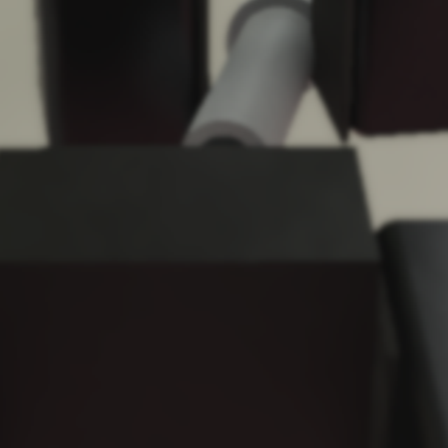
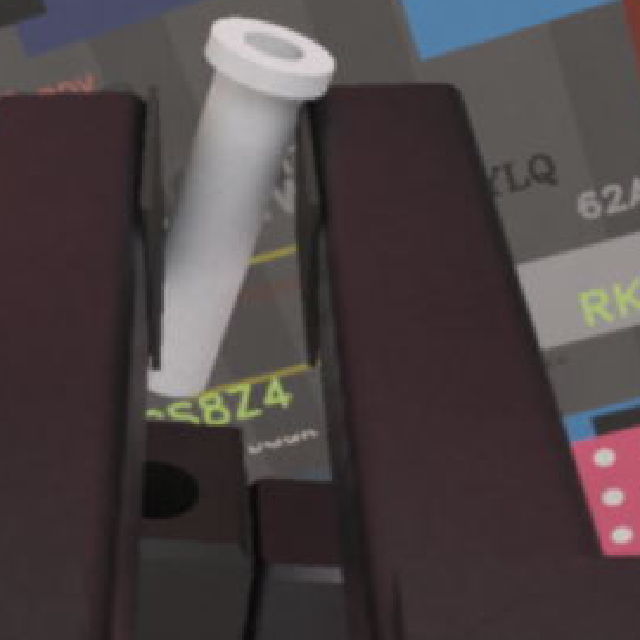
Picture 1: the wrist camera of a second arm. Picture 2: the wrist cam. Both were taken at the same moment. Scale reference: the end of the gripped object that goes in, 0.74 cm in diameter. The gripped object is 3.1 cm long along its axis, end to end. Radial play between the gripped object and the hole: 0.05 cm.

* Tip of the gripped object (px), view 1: (225, 165)
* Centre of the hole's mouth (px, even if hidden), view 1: (229, 243)
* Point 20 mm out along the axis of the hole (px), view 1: (222, 131)
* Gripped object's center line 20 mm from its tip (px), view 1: (264, 79)
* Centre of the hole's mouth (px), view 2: (154, 489)
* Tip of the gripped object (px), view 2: (165, 371)
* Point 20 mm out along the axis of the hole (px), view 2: (171, 304)
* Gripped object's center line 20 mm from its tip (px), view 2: (232, 171)
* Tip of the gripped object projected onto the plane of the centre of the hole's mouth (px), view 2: (154, 490)
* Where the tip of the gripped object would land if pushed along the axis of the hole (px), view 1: (229, 241)

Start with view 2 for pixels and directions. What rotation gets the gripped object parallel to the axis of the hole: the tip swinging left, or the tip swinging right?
Right

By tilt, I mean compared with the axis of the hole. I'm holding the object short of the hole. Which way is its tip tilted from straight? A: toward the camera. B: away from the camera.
A

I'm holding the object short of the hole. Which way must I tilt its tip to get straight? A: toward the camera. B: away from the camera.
B
